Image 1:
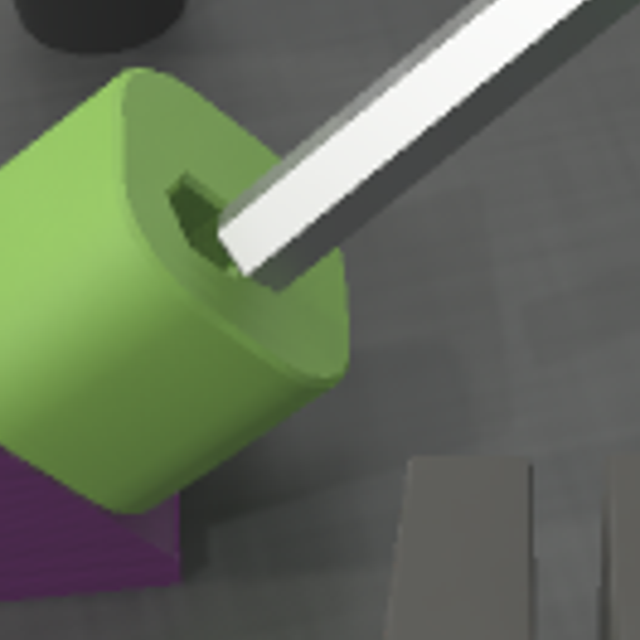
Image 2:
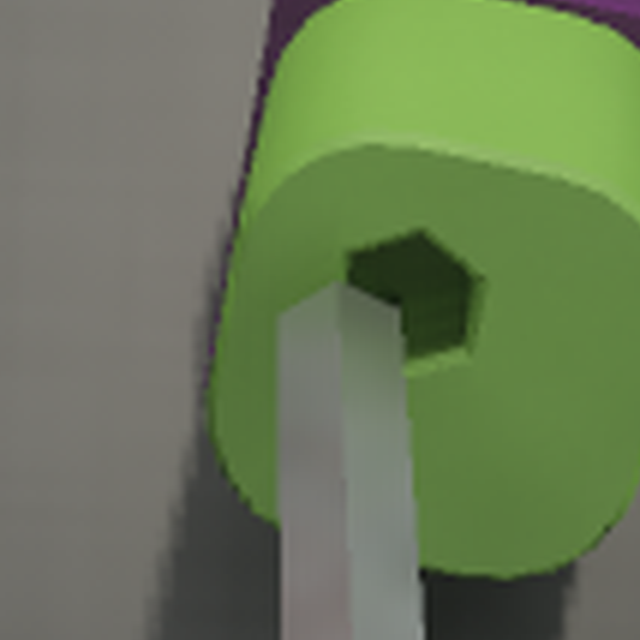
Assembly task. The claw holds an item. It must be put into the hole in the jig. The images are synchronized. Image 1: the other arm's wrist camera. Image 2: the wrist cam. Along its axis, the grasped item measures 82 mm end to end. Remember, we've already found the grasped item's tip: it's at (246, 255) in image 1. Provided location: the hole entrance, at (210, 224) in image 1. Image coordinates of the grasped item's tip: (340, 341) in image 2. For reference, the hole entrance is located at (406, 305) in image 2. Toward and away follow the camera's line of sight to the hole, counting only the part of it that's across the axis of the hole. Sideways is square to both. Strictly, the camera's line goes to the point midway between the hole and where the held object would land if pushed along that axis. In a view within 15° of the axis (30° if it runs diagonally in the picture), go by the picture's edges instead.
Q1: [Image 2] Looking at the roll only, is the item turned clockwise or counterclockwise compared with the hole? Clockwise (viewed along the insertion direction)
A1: Counterclockwise

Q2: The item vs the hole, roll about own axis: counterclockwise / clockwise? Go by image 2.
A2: Counterclockwise

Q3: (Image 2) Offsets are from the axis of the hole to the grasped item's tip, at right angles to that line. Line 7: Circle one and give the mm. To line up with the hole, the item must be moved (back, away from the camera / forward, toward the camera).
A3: Forward, toward the camera, 2 mm

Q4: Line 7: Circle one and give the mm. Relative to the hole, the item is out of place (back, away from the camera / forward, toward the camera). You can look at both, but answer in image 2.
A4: Back, away from the camera, 2 mm

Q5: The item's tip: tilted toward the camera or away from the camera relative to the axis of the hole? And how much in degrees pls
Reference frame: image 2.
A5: 0°

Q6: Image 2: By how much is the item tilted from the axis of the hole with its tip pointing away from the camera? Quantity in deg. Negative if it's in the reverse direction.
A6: 0

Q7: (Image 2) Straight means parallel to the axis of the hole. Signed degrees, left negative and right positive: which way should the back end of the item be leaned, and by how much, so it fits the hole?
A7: -5°

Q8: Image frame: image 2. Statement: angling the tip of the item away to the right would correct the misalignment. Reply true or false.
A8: true
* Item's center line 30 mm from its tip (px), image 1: (534, 19)
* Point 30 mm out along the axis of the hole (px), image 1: (498, 13)
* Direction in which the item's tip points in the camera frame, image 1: [-0.76, 0.52, 0.39]
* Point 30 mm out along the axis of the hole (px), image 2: (371, 575)
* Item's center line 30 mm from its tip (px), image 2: (352, 625)
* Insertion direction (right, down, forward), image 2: [0.07, -0.63, 0.78]
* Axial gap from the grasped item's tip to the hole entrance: 2 mm
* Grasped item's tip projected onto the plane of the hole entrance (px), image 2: (342, 326)
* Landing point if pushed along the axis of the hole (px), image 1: (229, 267)
